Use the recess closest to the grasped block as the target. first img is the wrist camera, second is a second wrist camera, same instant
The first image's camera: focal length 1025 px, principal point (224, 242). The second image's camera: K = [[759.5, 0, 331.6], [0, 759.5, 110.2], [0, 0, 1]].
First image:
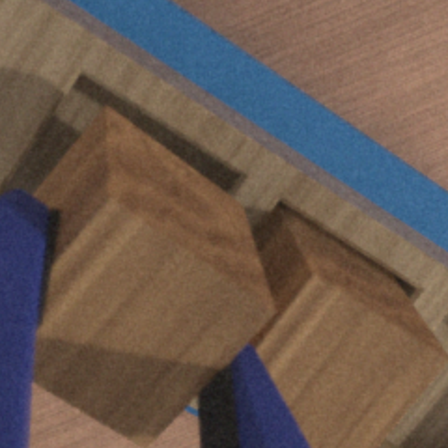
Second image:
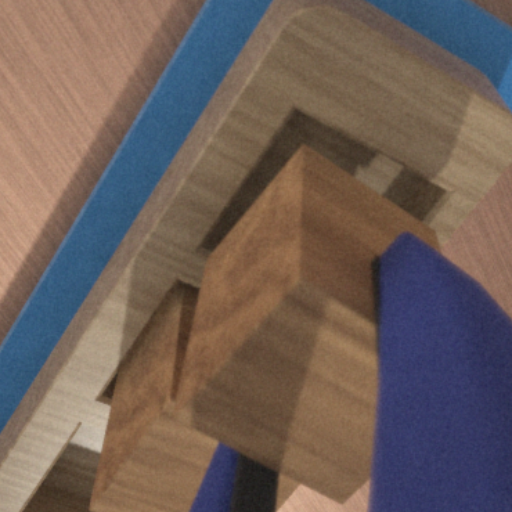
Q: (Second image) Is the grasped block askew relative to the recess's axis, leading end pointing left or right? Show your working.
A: Leading end at (320, 244)
30 mm back along its center line: (322, 383)
If it were straight, that would be at (339, 385)
The difference has a component of 17.2 px left
At about 8.03 px/mm, that's 17.2 / 8.03 = 2.1 mm
Its rear end leans asin(2.1 / 30) = 4° that way, so its leading end points right
Answer: right
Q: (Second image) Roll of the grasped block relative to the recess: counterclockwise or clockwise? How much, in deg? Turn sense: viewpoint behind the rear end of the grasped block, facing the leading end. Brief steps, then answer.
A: Across its leading end, its midline runs from (253, 202) to (383, 284)
Matched to the recess, that would run from (250, 207) to (387, 280)
So it's rolled about 4° clockwise
Answer: clockwise, 4 degrees
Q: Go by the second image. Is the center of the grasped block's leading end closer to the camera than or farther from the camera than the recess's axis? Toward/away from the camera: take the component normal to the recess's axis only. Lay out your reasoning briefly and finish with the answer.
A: The second image: leading end at (320, 244), recess at (324, 221)
The first image: leading end at (122, 219), recess at (110, 203)
Let g be the gap along the axis, d the offset away from the second image's camera, and s the offset to the right in the second image
s ≈ -1.2 mm
In the second image it looks 3.5 mm out along the axis: 0.56 g + 0.83 d + 0.01 s = 3.5
In the first image it looks 1.6 mm across the axis (right is positive): 1.0 d - 0.03 s = 1.6
Solving: g = 4.0 mm, d = 1.6 mm
Answer: farther
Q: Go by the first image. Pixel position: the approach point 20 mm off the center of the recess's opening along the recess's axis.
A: (114, 253)
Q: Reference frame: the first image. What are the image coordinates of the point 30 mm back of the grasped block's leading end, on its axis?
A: (127, 319)
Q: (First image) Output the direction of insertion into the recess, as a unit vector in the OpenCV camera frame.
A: [-0.13, -0.38, 0.92]
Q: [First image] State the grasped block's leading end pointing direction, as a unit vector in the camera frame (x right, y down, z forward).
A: [-0.11, -0.44, 0.89]
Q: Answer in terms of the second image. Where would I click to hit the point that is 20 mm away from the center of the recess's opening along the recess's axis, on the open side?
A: (337, 301)
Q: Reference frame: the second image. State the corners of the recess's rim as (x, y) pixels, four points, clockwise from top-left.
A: (296, 110), (448, 192), (349, 317), (201, 250)
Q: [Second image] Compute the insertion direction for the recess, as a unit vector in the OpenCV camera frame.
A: [-0.09, -0.43, 0.90]
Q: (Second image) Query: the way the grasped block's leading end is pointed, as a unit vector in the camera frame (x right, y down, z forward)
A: [-0.02, -0.42, 0.91]
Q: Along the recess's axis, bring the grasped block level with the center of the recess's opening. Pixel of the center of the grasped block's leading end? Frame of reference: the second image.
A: (318, 230)
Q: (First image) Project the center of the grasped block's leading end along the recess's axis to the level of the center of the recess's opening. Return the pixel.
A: (121, 210)
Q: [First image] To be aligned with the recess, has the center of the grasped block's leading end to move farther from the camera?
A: no
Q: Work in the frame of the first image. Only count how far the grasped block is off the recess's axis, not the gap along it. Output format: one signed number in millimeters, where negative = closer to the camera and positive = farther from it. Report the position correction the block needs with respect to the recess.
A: -1.2
